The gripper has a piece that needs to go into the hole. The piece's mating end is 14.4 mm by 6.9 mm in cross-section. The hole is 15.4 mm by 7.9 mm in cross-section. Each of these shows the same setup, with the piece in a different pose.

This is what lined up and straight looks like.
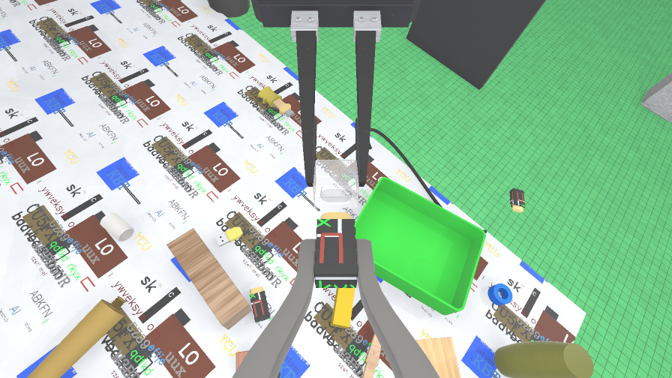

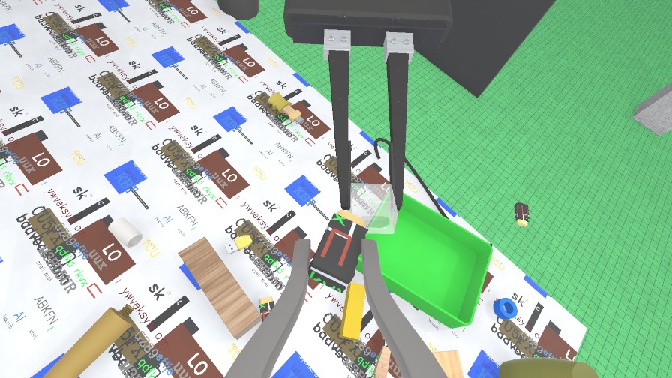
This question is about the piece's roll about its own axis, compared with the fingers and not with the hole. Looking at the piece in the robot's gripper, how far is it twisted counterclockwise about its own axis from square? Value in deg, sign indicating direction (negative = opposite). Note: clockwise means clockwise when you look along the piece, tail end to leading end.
-20
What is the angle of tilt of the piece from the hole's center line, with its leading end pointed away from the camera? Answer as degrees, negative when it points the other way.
3
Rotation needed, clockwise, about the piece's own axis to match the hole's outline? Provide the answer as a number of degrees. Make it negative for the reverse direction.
-18
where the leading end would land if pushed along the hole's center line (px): (350, 207)

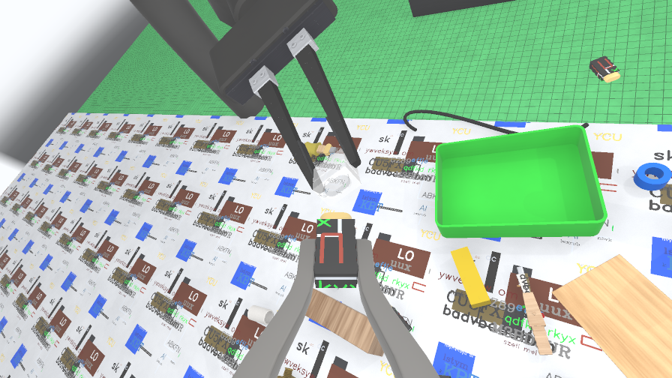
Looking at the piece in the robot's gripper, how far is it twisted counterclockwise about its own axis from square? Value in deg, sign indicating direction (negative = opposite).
0
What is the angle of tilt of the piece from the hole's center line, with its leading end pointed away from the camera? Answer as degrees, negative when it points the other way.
-7
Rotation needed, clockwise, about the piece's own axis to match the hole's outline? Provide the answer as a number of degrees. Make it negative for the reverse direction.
-39
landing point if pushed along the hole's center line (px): (333, 186)

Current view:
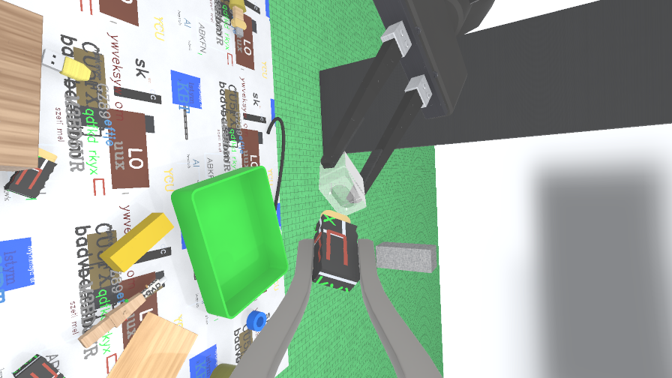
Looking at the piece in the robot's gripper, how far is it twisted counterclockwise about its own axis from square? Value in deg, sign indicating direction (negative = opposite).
-26
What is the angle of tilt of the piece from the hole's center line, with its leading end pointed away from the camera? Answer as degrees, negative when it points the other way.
0
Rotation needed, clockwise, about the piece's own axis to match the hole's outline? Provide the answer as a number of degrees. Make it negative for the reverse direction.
34
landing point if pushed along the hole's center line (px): (335, 201)

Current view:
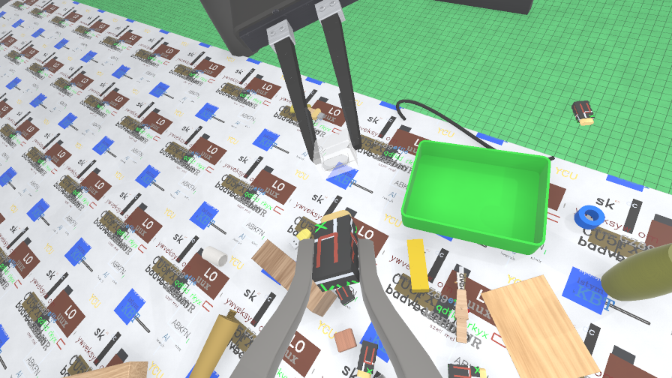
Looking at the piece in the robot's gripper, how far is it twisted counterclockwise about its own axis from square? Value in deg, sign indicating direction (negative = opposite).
24
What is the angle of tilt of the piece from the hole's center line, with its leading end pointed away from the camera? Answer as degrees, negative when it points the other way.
0
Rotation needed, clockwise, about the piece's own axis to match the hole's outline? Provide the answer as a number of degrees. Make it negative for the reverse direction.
0
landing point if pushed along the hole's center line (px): (335, 164)

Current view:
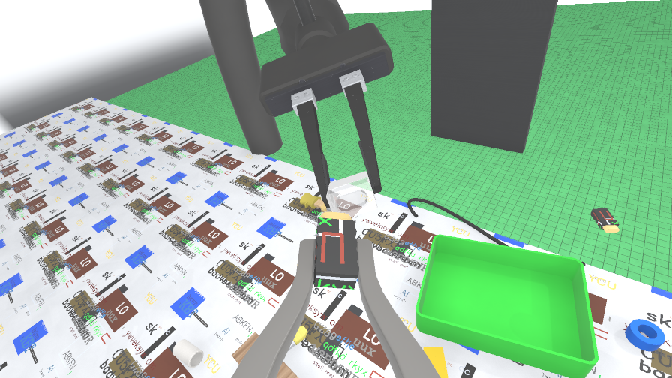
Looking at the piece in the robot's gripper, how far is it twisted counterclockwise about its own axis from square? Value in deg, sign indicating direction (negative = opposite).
-7
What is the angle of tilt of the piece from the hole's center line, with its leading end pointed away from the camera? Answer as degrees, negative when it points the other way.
-22
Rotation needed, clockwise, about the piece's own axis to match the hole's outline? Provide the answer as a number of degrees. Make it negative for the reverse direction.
-27
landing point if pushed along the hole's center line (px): (337, 208)

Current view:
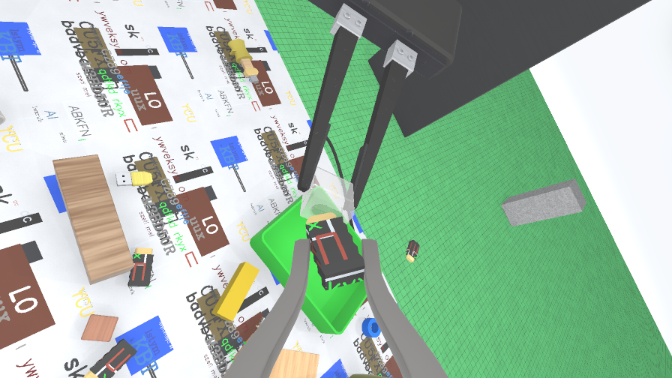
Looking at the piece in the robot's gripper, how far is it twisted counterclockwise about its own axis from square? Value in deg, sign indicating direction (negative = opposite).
0
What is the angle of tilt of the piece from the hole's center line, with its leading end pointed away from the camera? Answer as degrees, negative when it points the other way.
4
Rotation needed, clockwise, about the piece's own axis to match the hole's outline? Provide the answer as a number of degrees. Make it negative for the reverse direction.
30
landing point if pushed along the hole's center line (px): (321, 212)

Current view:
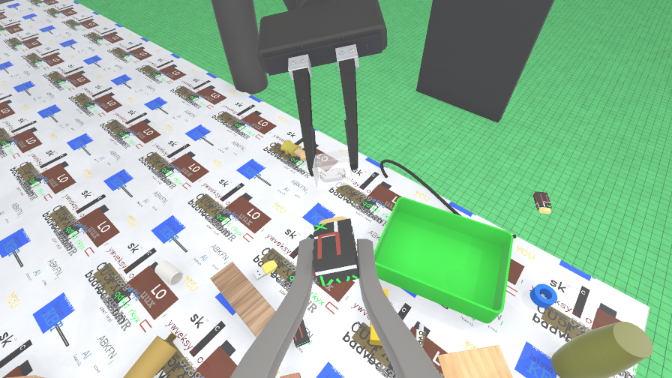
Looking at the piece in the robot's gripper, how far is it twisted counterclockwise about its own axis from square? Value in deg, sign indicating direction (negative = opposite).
12
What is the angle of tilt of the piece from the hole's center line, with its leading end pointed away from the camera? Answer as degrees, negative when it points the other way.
1
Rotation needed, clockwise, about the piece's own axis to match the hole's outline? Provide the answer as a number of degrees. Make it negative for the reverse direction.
1
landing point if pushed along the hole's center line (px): (335, 178)
